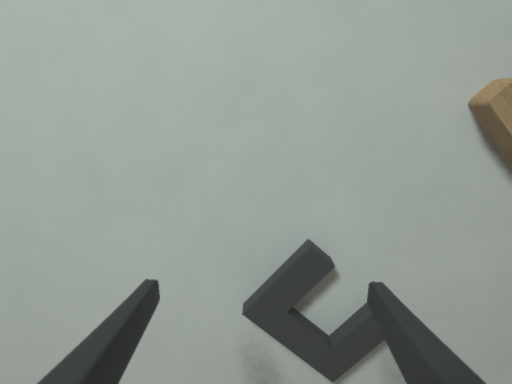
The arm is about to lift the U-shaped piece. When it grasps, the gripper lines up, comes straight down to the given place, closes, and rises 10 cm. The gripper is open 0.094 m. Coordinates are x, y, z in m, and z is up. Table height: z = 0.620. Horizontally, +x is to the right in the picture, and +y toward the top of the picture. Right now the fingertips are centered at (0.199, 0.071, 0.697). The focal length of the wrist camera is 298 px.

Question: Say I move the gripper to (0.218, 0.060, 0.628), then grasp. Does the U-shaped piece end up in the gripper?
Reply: No
